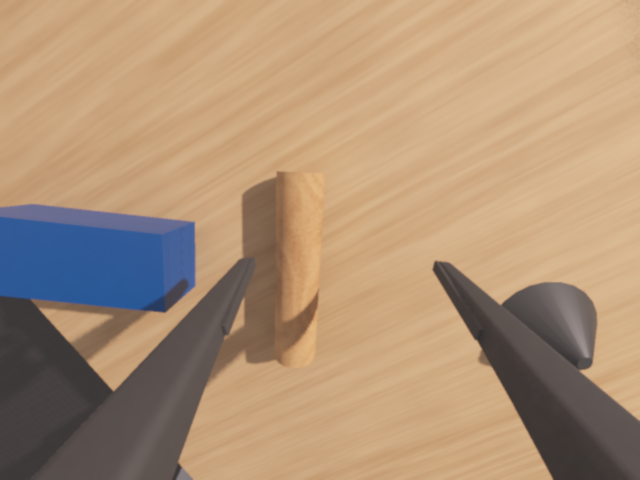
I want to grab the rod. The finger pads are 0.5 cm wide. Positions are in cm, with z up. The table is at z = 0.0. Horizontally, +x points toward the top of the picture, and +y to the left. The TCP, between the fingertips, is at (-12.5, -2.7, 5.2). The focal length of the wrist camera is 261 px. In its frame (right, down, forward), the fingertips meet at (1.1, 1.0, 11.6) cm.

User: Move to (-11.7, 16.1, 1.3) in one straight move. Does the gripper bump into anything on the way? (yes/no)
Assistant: yes

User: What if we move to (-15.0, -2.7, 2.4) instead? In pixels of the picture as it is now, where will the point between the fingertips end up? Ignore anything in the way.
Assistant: (339, 287)

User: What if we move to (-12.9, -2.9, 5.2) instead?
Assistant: (349, 270)

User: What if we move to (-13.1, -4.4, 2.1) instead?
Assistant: (370, 254)

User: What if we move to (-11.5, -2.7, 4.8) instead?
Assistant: (343, 239)

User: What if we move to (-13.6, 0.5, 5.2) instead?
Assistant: (274, 284)

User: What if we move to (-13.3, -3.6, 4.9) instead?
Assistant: (363, 276)
